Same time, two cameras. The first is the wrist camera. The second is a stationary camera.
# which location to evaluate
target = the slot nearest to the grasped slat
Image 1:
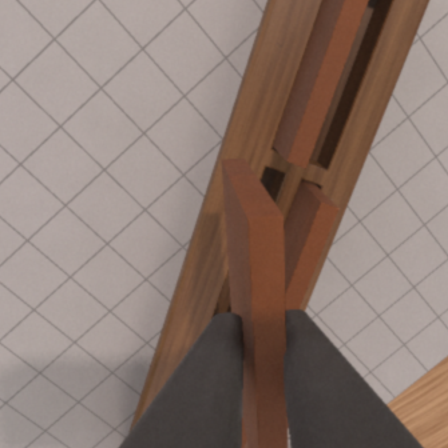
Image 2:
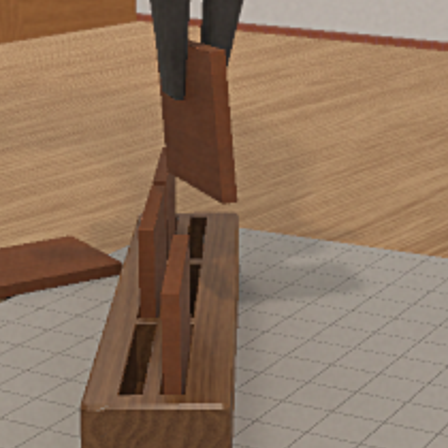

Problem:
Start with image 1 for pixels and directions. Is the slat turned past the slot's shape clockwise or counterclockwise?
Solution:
counterclockwise

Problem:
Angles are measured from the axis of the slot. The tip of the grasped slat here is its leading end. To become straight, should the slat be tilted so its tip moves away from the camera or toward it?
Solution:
It should be tilted so its tip moves away from the camera.

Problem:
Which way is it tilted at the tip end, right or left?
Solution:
left

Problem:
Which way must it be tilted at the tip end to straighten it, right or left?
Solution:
right

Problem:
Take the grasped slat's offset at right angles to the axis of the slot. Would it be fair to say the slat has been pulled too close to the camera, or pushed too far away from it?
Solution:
pulled

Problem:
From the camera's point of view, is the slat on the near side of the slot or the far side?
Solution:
The near side.

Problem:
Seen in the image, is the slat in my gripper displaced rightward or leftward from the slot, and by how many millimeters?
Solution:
Leftward, 2 mm
